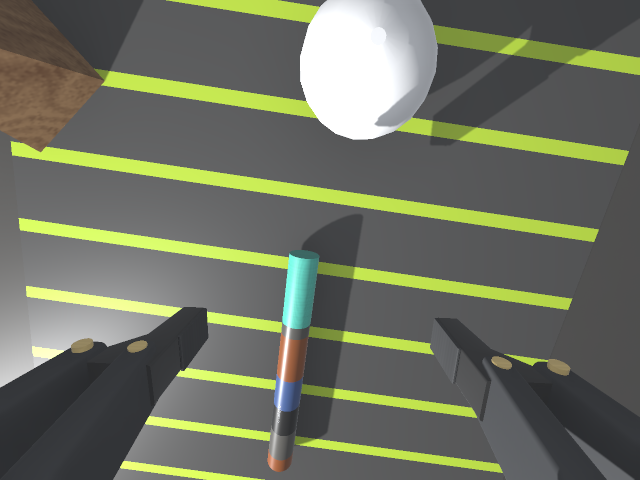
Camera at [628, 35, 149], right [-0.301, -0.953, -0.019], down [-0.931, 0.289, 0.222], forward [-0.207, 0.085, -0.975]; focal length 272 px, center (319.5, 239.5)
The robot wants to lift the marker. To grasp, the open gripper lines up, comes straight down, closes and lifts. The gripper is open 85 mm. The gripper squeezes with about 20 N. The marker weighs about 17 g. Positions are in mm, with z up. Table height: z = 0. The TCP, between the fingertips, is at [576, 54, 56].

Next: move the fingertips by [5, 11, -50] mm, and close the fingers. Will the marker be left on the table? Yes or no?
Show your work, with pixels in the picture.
Open fingertips: [222, 274] and [375, 280]
Their height above the table: 6 mm
Way in: clear.
The fingers overlap it by 10 mm from their tips.
Width at the pads: 16 mm
Once gripped, the pads press on it head-on.
Weight: about 17 g
Center of mass: [291, 365], 56 mm horizontally from the middle of where it's gripped
The pads can hold that.
Answer: No

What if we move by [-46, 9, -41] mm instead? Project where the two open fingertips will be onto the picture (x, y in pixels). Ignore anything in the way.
[254, 360] and [405, 366]

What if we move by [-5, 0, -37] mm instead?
[241, 294] and [406, 301]
